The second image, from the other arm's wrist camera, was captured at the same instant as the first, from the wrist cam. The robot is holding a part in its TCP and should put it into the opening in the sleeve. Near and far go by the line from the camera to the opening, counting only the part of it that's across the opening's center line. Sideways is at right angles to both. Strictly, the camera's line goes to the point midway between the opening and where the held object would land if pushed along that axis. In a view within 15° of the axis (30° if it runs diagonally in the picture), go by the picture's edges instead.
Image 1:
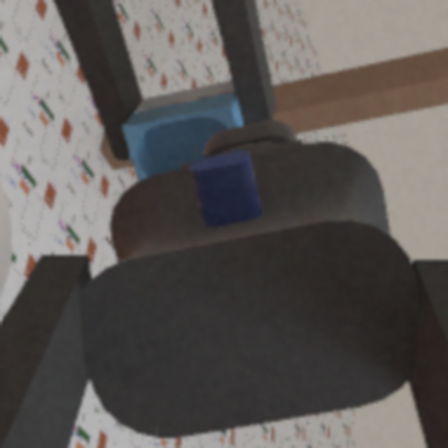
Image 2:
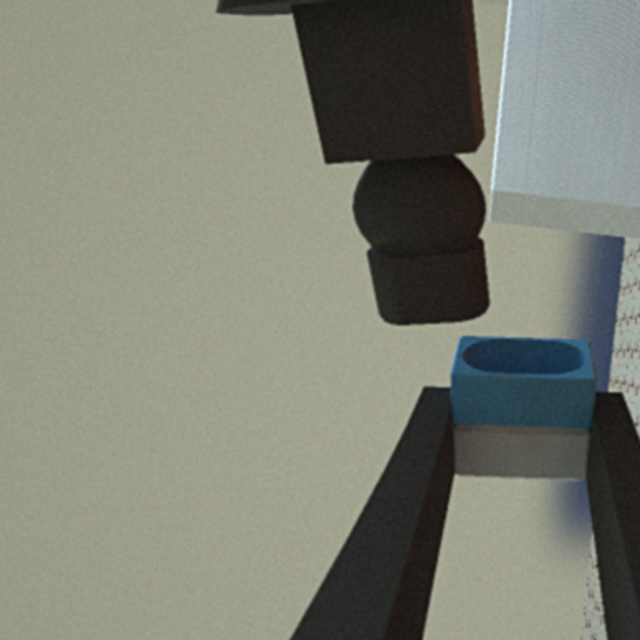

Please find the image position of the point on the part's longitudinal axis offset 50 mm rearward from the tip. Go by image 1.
[250, 241]

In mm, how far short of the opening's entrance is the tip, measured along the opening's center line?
8.5 mm

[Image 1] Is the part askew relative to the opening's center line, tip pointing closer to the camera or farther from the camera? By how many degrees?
Farther, 3°

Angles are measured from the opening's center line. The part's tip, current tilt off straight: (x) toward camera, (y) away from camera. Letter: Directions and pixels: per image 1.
y

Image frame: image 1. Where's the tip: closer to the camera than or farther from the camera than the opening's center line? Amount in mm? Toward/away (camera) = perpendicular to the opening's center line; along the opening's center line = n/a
Closer, 9.6 mm

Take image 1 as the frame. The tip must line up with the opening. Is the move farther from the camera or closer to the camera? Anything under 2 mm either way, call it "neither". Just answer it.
Farther

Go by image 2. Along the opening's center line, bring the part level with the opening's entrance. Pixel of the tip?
[437, 353]

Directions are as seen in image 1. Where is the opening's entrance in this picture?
[185, 150]

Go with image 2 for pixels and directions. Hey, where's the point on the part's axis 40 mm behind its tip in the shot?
[398, 66]

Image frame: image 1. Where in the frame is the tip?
[251, 149]

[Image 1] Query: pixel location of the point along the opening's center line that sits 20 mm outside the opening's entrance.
[169, 182]

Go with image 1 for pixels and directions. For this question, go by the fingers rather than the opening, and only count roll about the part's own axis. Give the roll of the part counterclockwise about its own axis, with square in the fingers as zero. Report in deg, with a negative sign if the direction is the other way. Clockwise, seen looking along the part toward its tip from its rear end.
13

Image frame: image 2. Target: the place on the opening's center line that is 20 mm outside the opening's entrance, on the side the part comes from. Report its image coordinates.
[527, 252]

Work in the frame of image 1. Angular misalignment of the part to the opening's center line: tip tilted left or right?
Left

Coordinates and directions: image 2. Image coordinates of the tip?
[435, 312]

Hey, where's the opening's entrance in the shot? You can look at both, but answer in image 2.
[523, 355]

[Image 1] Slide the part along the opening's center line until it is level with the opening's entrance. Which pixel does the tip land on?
[255, 136]
